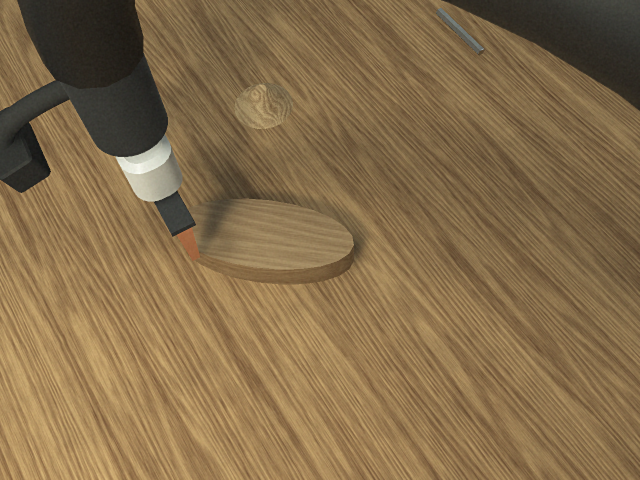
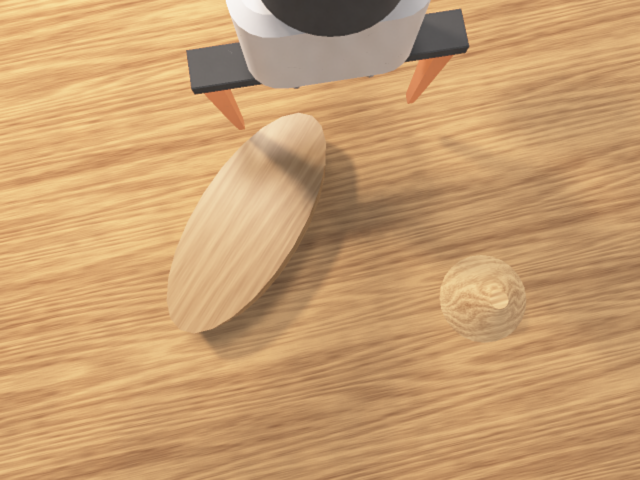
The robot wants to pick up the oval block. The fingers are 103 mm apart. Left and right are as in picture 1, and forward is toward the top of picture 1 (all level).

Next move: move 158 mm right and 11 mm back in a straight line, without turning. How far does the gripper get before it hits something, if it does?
All the way
